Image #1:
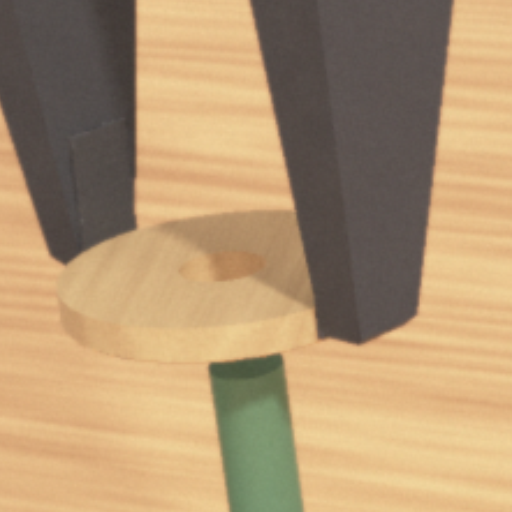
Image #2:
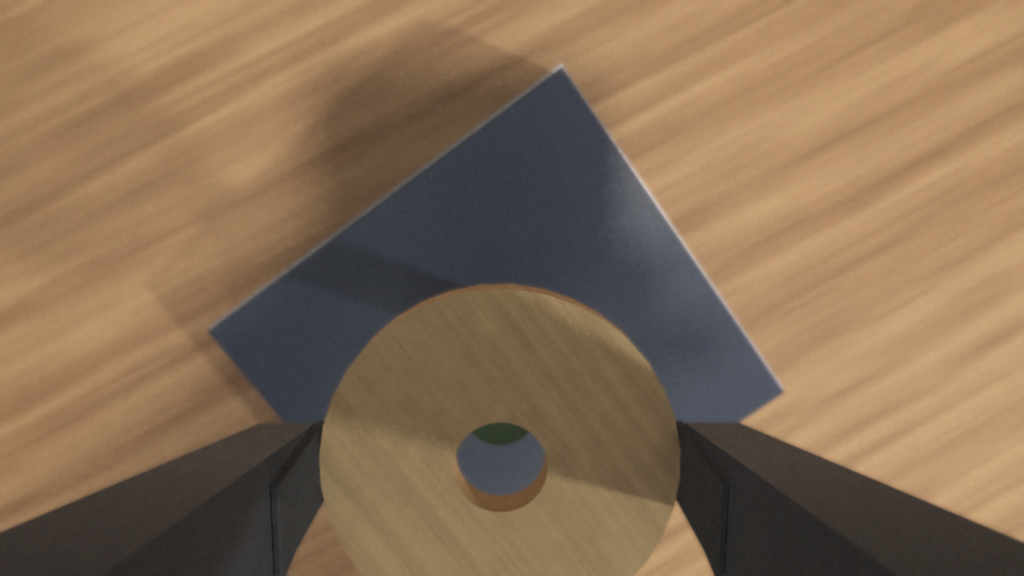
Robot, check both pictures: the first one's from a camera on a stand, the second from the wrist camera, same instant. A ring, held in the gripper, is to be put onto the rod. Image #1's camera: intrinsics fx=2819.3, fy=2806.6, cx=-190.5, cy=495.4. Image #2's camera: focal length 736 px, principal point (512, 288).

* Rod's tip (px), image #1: (245, 363)
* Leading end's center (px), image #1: (225, 300)
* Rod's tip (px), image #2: (500, 411)
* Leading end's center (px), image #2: (500, 453)
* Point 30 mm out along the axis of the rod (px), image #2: (500, 518)
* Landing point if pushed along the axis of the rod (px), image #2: (500, 423)
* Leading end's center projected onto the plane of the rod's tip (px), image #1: (235, 368)
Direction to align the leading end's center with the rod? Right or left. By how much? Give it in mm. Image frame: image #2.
0.0 mm
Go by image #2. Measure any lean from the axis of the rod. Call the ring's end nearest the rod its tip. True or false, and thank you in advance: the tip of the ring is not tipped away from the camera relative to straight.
False
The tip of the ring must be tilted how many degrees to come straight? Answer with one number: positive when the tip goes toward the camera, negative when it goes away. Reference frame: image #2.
+3°
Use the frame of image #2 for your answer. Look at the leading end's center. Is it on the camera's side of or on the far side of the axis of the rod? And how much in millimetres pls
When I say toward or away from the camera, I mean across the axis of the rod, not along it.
1.9 mm to the far side
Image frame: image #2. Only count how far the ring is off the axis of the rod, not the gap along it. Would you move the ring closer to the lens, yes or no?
Yes
